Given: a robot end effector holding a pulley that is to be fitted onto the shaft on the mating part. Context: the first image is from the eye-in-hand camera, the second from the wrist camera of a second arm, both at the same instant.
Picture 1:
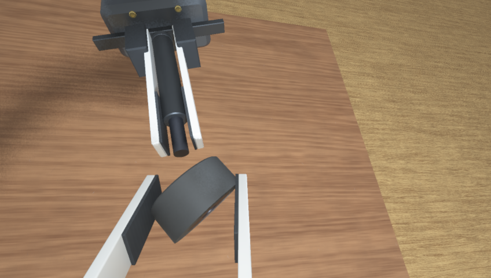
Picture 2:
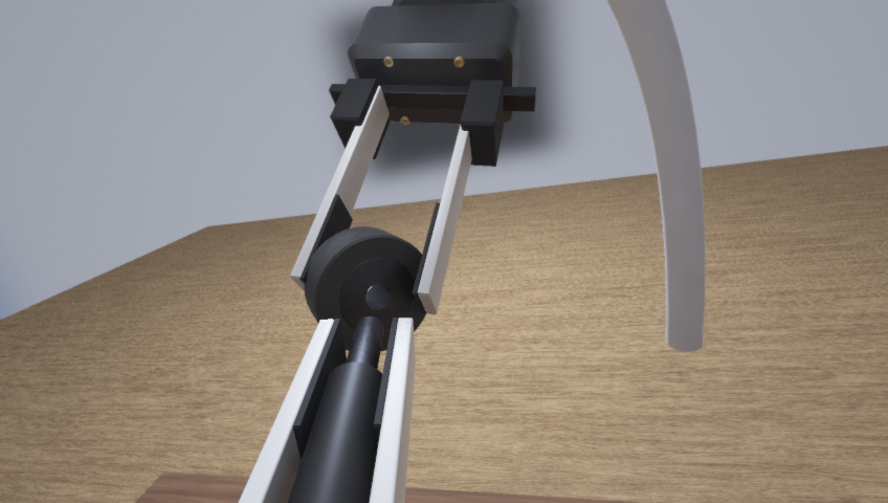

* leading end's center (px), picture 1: (185, 183)
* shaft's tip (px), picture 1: (181, 153)
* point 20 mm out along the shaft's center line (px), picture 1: (186, 185)
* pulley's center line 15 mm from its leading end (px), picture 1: (204, 204)
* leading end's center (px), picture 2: (378, 296)
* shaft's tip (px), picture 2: (370, 327)
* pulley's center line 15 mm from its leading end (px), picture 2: (365, 284)
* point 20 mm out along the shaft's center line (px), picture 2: (378, 294)
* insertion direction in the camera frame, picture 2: [0.02, 0.44, -0.90]
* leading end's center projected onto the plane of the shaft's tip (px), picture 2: (371, 328)
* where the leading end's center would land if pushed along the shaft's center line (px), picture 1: (180, 153)

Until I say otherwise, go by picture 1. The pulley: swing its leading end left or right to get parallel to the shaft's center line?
right

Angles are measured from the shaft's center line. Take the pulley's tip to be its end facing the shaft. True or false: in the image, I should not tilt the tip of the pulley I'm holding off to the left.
True

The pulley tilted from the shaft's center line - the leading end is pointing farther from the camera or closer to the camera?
closer

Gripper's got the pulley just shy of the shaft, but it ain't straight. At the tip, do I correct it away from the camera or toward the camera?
Away
